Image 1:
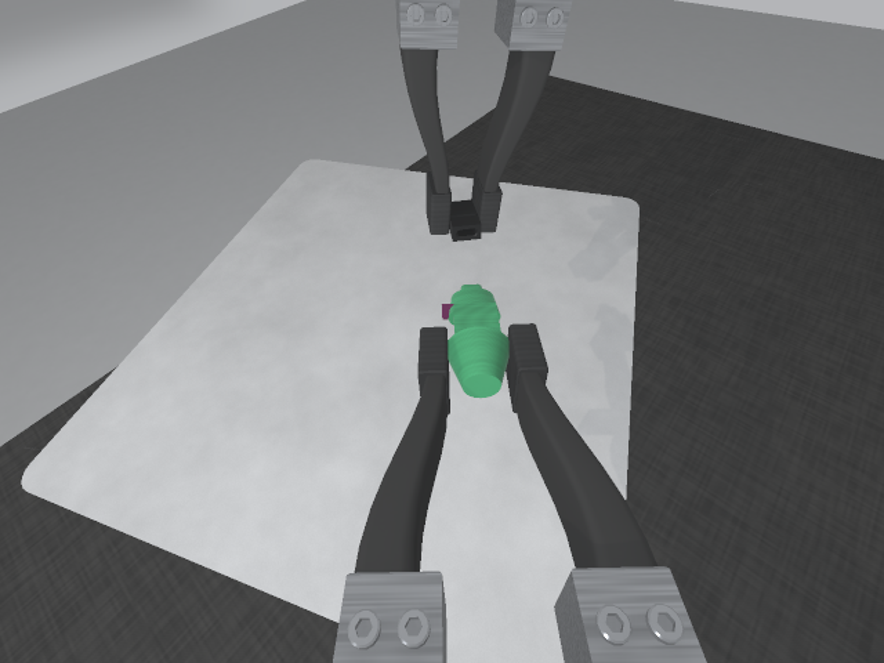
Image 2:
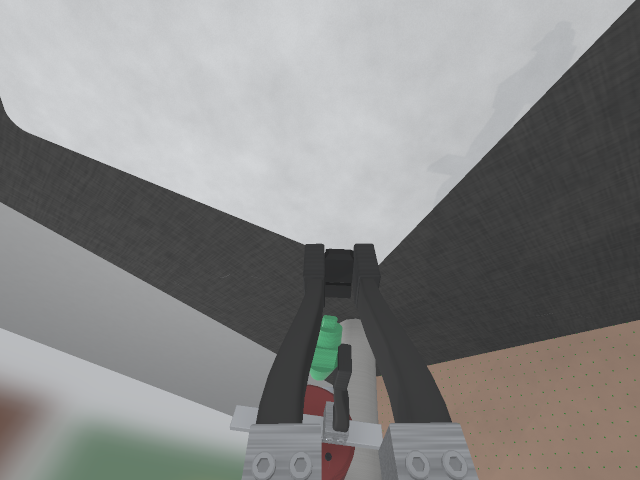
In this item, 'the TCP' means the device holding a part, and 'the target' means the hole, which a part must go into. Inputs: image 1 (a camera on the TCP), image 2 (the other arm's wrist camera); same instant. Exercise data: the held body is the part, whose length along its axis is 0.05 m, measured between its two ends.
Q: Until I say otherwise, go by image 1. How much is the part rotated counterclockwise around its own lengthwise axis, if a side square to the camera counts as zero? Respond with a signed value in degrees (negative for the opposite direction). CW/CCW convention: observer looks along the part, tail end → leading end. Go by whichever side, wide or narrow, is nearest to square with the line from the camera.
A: -5

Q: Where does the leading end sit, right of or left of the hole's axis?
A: Left

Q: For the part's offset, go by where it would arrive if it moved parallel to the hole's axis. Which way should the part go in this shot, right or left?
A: It should go right.

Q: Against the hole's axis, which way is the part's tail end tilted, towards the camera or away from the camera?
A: Towards

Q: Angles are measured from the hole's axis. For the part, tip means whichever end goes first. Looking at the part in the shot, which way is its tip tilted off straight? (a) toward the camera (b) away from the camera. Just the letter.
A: b

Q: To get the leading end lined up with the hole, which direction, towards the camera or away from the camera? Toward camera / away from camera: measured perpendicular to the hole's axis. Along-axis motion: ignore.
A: Towards

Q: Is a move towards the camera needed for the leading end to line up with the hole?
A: Yes
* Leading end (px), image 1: (471, 287)
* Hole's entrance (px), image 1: (466, 233)
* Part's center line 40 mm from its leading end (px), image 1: (479, 361)
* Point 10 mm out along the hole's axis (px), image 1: (471, 246)
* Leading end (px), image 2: (330, 317)
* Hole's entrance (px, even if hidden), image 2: (337, 292)
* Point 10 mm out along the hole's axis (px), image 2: (336, 306)
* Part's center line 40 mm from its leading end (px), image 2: (321, 363)
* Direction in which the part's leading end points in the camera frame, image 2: [0.13, -0.85, -0.52]
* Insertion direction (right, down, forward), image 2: [0.00, -0.82, -0.57]
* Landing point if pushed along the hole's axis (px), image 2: (331, 281)
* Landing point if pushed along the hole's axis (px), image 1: (459, 249)

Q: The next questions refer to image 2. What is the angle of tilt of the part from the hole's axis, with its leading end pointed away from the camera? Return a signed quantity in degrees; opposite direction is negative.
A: 4
